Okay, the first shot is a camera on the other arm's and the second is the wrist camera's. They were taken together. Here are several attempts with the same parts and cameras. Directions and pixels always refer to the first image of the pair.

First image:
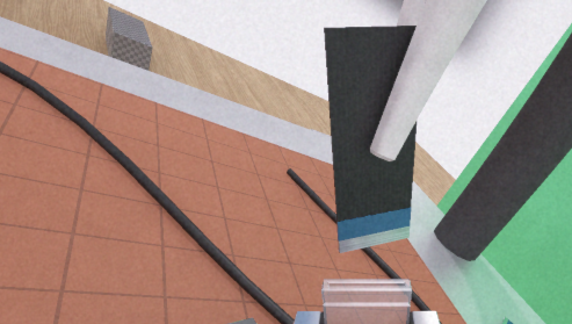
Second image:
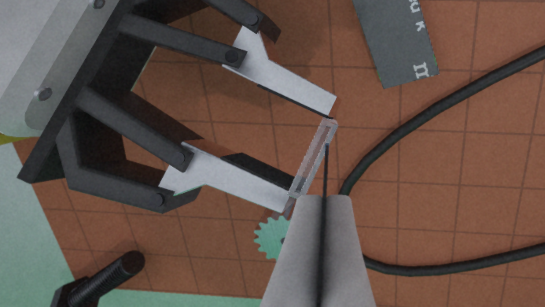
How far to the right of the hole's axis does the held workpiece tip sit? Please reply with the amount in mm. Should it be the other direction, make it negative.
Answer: 2.4

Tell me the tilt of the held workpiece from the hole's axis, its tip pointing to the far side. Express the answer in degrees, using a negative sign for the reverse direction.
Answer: 1

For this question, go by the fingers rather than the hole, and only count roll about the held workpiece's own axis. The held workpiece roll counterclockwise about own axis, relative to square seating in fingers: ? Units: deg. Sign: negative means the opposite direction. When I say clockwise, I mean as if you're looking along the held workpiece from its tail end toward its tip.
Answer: 0
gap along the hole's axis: 10.6 mm

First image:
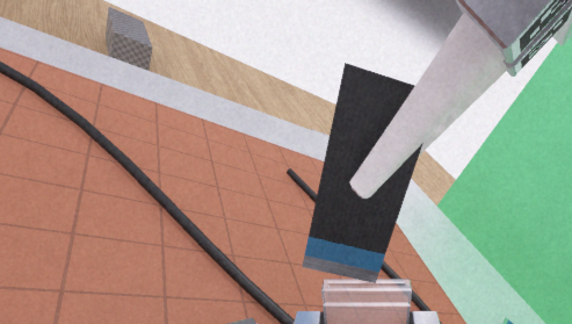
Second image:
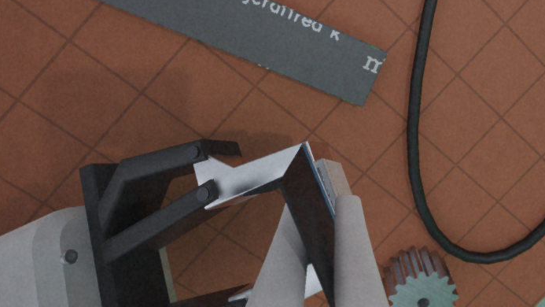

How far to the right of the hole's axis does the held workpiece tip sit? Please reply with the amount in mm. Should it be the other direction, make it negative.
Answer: -8.1

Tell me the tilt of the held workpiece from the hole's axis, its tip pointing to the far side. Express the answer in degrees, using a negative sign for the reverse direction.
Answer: -5

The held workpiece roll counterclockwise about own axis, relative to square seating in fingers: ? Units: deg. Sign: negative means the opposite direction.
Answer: 26
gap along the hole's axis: 3.2 mm

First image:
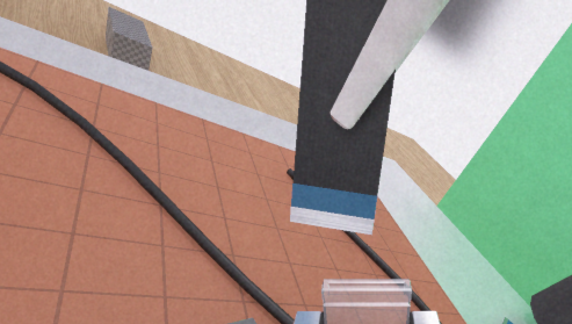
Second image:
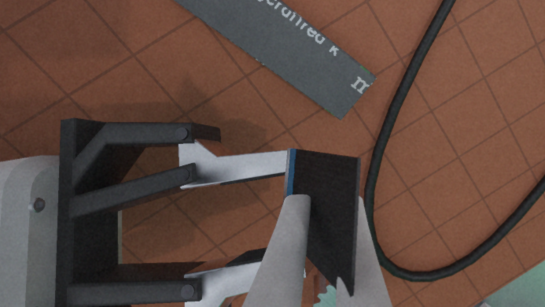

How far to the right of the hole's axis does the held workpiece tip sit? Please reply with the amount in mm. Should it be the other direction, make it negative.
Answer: -9.7

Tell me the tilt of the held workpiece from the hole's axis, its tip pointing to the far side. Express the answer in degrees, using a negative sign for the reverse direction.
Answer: -19

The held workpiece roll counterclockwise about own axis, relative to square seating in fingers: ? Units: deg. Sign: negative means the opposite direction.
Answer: -1
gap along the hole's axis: 19.7 mm

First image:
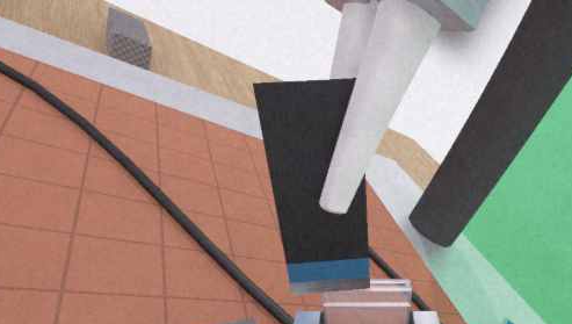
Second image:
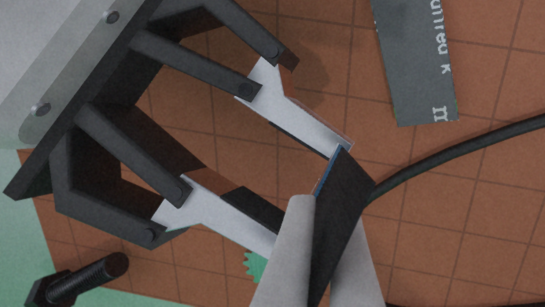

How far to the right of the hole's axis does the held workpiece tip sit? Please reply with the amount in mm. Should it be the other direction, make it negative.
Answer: -10.5

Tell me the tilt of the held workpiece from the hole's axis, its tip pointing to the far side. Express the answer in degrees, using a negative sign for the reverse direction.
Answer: -4

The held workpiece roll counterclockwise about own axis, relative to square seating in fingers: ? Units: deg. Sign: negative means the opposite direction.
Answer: -24
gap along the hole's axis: 1.7 mm
